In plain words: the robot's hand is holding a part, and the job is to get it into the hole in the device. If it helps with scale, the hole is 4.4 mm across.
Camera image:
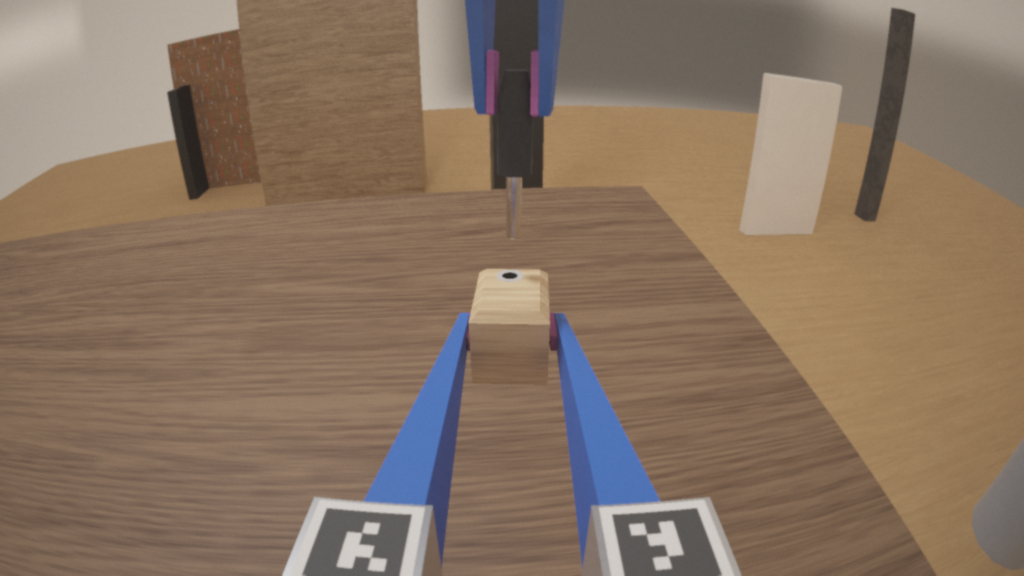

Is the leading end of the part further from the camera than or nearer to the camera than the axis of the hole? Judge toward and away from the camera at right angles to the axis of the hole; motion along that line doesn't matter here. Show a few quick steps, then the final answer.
Tip at (513, 237), hole at (509, 275)
Gap along the axis ≈ 11.0 mm
Pushed straight in, it lands at (513, 274)
Its miss has a component of 1.6 px further from the camera
Scale that way ≈ 1.61 px/mm
Offset = 1.6 / 1.61 = 1.0 mm
Answer: Further
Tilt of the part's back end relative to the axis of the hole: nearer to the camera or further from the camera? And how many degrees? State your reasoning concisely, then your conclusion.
If it were straight, the part would be seen about 68° from end-on
It's seen about 67° from end-on
Its back end leans 68 - 67 = 1° nearer to the camera, so its tip points further from the camera
Answer: 1 degree nearer
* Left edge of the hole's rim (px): (501, 275)
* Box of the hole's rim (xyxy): [501, 272, 517, 279]
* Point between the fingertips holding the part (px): (513, 114)
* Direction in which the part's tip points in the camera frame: [-0.01, 0.88, 0.47]
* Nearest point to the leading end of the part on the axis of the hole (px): (509, 238)
